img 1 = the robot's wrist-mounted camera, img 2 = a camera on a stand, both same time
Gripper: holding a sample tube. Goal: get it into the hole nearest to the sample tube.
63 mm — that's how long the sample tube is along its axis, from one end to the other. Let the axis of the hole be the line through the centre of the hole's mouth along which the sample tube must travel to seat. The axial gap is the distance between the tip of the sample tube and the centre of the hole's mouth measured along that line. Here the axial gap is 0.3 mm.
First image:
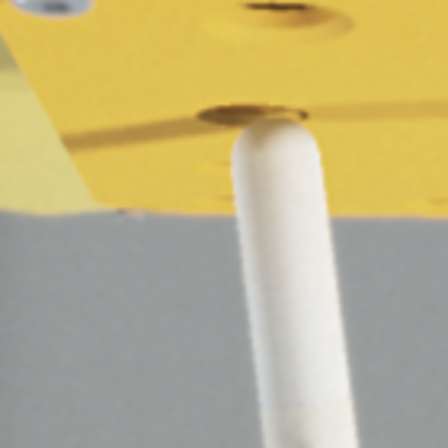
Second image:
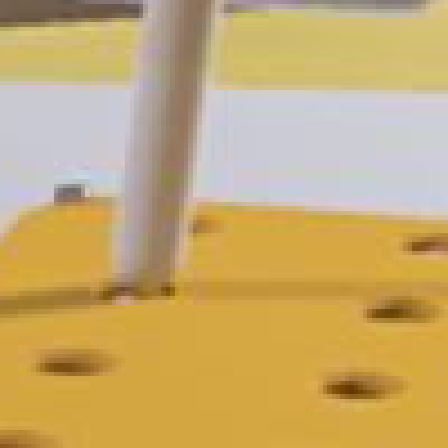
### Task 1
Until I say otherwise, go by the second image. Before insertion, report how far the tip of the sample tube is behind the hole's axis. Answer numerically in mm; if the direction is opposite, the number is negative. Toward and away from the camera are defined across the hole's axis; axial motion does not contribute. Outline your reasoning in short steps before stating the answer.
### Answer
The second image: tip at [143, 287], hole at [128, 289]
The first image: tip at [270, 118], hole at [252, 116]
Let g be the gap along the axis, d the offset away from the second image's camera, and s the offset to the right in the second image
s ≈ 1.9 mm
In the second image it looks 0.3 mm out along the axis: 0.96 g + 0.26 d = 0.3
In the first image it looks 0.2 mm out along the axis: 0.98 g - 0.2 d - 0.03 s = 0.2
Solving: g = 0.3 mm, d = 0.1 mm
Answer: 0.1
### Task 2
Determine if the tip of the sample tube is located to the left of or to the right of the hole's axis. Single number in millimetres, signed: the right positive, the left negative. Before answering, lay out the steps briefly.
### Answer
Tip at [143, 287], hole at [128, 289]
Gap along the axis ≈ 0.3 mm
Pushed straight in, it lands at [143, 289]
Its miss has a component of 14.8 px to the right
Scale that way ≈ 7.67 px/mm
Offset = 14.8 / 7.67 = 1.9 mm
Answer: 1.9
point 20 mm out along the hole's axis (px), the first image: [251, 300]
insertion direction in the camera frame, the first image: [0.00, -1.00, 0.07]
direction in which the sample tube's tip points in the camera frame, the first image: [-0.12, -0.99, 0.08]
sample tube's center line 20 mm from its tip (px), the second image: [164, 140]
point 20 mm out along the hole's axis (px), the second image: [129, 140]
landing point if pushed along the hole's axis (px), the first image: [270, 115]
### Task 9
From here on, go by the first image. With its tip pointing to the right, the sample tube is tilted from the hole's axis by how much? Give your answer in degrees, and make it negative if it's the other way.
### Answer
-7
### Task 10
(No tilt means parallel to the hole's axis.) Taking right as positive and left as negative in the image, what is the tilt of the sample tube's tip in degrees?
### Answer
-7°
